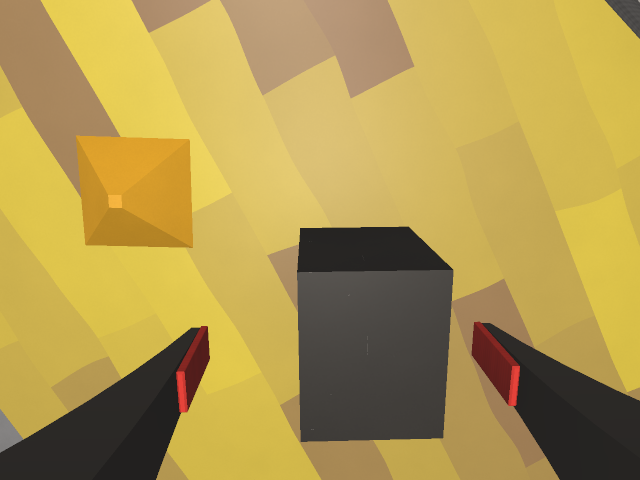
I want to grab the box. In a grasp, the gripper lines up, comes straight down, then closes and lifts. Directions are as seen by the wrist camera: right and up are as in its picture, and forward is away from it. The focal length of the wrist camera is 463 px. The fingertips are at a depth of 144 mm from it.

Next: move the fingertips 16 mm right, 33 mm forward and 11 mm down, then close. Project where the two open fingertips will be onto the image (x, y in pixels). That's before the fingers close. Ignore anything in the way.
(272, 350) and (485, 347)

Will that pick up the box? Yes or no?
Yes

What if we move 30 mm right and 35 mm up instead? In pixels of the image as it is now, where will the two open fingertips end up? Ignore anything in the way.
(306, 230) and (567, 227)
